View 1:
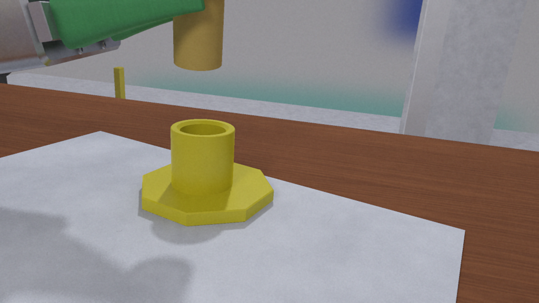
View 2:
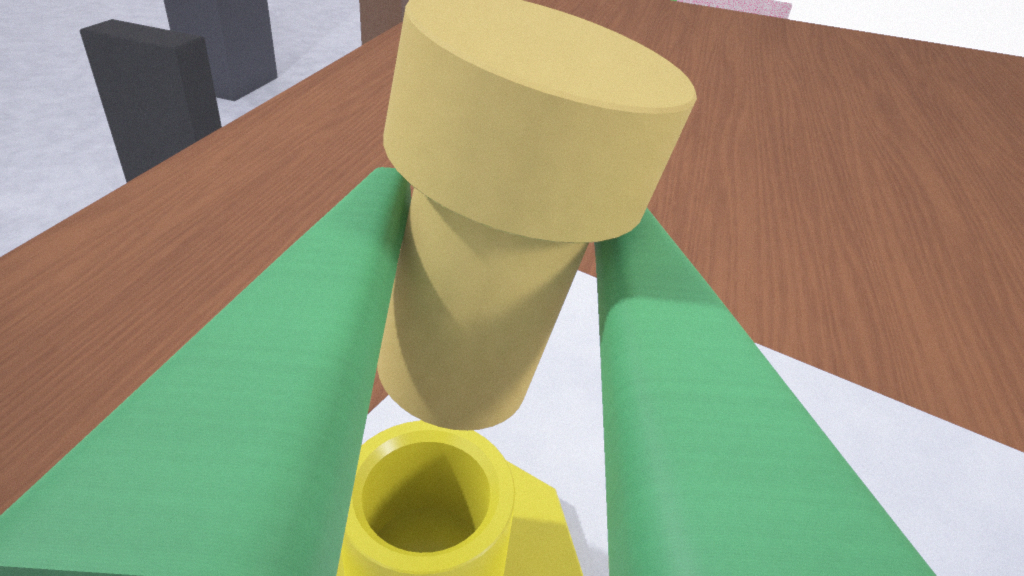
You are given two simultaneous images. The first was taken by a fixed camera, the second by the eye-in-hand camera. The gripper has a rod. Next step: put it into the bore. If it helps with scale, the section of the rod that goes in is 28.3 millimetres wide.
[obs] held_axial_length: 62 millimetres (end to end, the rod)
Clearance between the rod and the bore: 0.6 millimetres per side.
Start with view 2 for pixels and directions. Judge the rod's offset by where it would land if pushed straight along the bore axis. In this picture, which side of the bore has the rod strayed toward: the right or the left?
It has strayed toward the right.
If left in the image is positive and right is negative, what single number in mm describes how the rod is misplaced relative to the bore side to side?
-5 mm
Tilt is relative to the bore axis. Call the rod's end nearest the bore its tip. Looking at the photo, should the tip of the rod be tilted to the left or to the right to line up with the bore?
To the right.
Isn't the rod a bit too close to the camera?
Yes
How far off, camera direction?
3 mm too close to the camera.
